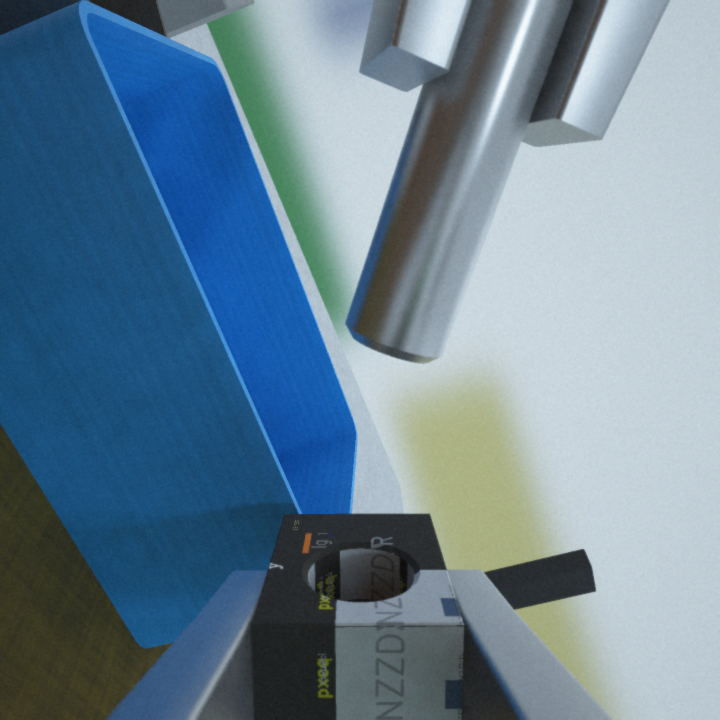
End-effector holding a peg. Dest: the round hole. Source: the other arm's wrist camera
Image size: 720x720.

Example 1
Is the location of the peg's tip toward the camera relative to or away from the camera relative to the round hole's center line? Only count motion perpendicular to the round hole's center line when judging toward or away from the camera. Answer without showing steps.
Toward
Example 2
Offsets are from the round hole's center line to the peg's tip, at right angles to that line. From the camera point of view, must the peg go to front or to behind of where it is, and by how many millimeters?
To behind, 9.5 mm
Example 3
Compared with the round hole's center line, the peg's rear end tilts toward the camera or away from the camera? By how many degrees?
Toward, 4°
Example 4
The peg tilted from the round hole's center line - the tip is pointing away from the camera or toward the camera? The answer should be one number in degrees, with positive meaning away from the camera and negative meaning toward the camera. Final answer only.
+4
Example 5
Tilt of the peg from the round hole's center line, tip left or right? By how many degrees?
Left, 18°
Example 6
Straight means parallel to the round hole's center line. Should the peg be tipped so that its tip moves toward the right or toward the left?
Its tip should move toward the right.
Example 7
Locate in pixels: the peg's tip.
(390, 348)
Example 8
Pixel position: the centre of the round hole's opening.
(361, 569)
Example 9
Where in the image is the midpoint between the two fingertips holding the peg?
(475, 104)
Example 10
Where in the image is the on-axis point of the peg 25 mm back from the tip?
(435, 219)
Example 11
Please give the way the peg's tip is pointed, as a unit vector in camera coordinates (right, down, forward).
[-0.31, 0.93, 0.21]
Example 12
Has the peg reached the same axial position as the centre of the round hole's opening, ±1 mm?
No
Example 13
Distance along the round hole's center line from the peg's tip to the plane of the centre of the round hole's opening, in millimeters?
50.1 mm
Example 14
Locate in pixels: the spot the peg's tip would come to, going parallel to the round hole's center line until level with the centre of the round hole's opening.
(389, 593)
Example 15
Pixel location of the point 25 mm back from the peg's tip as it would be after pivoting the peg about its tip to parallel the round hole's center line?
(391, 212)
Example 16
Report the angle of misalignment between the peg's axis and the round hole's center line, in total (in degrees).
19°
